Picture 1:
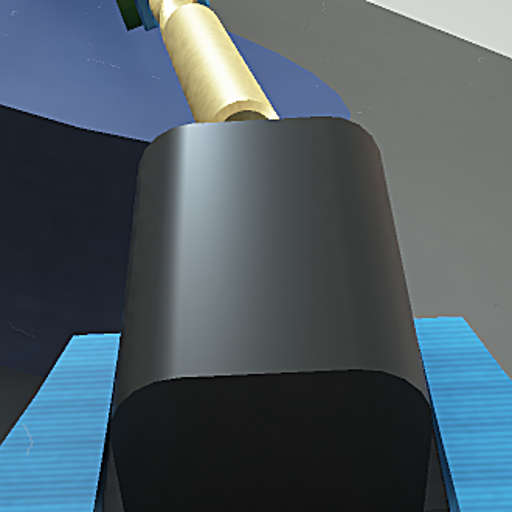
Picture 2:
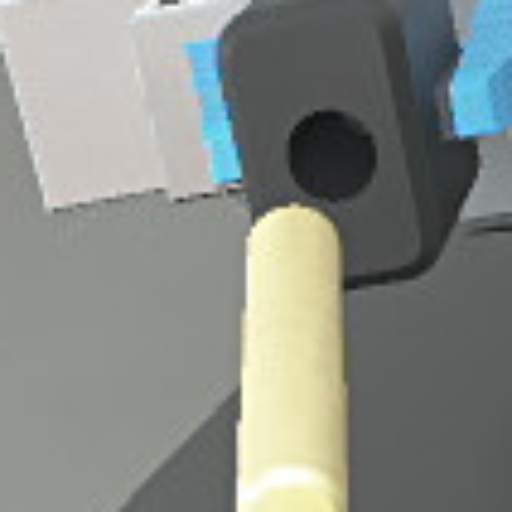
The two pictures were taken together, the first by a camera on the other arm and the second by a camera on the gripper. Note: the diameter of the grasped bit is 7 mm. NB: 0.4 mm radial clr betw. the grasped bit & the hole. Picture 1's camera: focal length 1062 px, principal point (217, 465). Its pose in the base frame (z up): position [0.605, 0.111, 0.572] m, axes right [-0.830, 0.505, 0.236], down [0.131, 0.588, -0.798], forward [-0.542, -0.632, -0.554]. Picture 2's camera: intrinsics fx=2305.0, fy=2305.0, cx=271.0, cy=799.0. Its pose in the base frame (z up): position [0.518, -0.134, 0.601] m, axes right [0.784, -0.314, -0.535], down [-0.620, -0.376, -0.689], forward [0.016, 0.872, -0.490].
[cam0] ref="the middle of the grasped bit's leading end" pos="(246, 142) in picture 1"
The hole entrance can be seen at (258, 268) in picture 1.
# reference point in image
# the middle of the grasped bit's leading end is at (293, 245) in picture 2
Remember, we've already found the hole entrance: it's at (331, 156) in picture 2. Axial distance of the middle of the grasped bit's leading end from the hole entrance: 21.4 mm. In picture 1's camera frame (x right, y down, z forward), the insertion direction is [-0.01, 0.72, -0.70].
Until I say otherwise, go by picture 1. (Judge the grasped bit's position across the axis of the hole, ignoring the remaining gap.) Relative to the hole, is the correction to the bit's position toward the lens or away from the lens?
Toward the lens
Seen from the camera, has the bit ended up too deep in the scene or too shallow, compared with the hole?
Too deep
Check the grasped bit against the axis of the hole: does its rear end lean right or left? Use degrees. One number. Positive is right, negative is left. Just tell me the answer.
-9
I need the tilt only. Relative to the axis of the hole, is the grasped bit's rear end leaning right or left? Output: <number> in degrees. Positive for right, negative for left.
-9
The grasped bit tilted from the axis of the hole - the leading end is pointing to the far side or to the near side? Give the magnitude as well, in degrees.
10° to the near side
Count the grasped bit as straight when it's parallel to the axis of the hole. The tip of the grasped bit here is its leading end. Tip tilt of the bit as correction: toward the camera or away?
As correction, the tip should be tilted 10° away from the camera.
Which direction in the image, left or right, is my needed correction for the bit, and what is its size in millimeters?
Right, 0.7 mm
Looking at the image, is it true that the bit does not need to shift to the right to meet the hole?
No
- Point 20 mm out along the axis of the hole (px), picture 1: (253, 133)
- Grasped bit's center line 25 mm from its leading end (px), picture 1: (209, 68)
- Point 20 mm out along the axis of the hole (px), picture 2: (284, 222)
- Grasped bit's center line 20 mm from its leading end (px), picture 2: (293, 367)
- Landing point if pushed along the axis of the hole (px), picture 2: (343, 173)
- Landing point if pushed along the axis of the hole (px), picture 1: (249, 286)
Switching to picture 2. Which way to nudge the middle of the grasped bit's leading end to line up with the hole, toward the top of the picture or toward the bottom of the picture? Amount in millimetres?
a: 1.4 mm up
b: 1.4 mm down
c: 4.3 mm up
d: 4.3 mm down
a
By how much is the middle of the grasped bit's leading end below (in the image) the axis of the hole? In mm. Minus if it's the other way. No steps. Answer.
1.4
